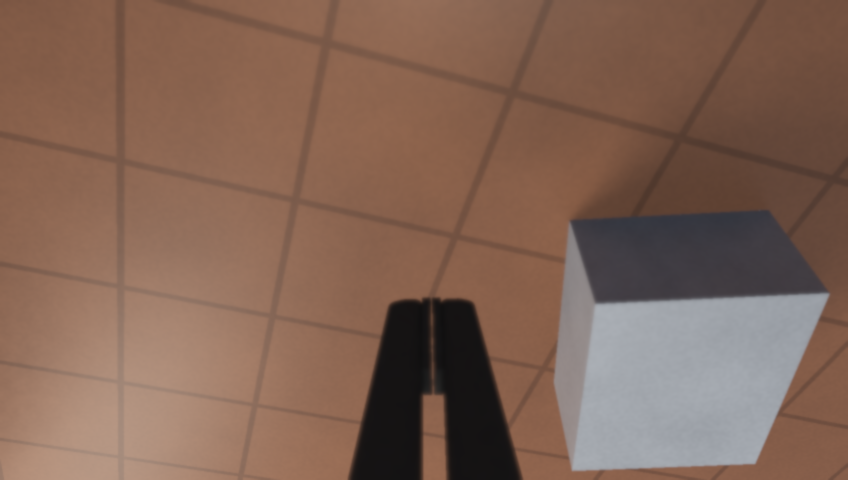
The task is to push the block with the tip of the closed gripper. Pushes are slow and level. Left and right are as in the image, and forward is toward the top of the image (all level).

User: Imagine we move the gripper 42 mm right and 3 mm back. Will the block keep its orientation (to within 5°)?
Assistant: No
